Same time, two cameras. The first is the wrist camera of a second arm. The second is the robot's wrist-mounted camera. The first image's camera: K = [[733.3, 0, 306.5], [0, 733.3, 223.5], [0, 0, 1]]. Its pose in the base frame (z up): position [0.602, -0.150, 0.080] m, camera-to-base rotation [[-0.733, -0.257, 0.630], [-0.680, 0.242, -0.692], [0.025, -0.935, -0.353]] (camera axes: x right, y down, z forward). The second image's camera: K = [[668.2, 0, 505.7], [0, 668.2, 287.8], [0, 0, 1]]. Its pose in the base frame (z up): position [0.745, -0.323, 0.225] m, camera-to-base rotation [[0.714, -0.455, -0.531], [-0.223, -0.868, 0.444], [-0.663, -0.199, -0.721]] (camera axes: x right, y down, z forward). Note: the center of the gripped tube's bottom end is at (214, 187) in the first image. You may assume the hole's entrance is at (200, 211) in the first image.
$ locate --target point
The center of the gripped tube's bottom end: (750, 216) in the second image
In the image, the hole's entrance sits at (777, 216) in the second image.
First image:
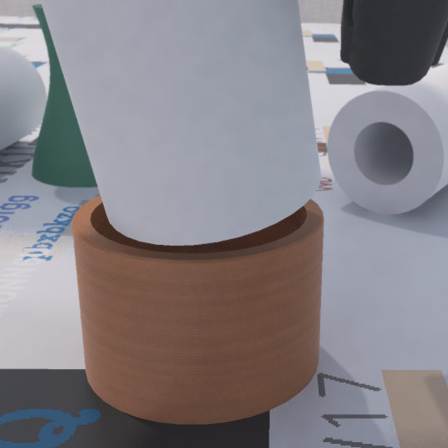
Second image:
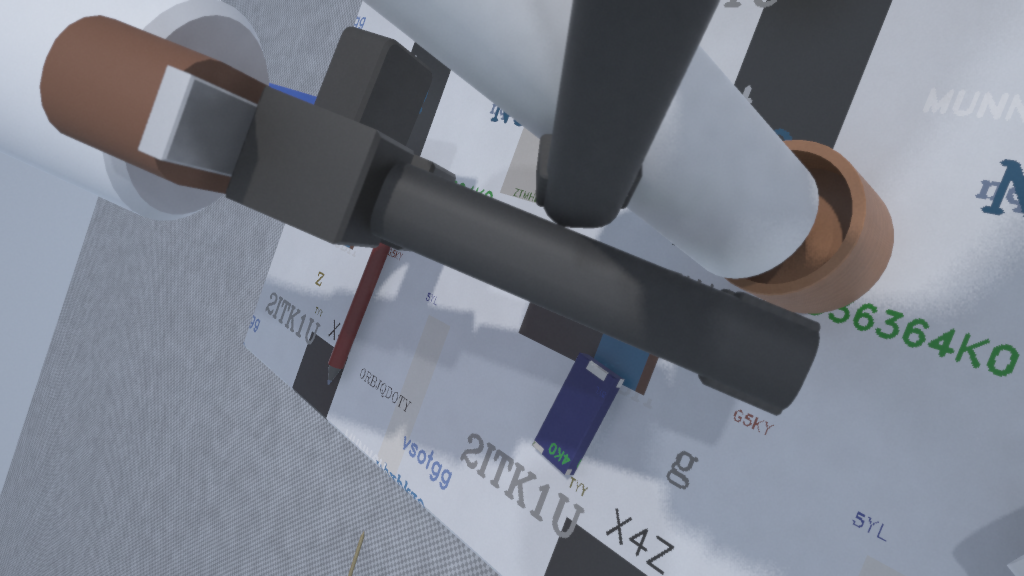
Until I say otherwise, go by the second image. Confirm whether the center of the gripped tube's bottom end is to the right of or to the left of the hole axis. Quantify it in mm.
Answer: Left, 5.7 mm
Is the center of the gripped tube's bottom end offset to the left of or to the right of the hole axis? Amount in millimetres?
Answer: Left, 5.7 mm
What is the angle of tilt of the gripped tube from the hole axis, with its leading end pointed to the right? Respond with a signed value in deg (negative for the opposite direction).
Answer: 4
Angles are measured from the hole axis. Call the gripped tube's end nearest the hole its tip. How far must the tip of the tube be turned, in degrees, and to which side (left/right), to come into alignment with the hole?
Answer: 4 degrees, left
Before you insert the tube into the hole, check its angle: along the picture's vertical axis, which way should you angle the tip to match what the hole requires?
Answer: Up
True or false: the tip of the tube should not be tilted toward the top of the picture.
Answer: False
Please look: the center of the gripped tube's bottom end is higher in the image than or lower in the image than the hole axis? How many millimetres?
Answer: Lower, 0.6 mm
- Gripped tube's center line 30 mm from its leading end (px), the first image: (179, 26)
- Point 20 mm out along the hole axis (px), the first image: (198, 109)
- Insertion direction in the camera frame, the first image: [-0.03, 0.94, 0.35]
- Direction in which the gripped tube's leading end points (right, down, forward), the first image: [0.13, 0.85, 0.50]
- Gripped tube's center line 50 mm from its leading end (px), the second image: (654, 126)
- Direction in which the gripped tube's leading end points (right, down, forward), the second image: [0.70, 0.39, 0.60]
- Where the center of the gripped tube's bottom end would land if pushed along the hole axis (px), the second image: (758, 222)
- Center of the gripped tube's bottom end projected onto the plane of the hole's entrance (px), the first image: (215, 220)
